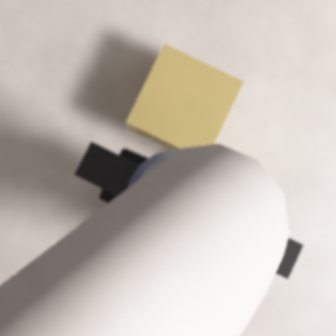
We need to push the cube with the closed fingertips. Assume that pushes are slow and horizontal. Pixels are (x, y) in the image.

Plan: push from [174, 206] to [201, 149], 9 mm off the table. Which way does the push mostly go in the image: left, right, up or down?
up

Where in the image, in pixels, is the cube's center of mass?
[182, 105]

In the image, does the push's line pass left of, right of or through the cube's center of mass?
Right of it

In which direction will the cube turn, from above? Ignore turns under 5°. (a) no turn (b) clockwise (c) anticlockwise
c
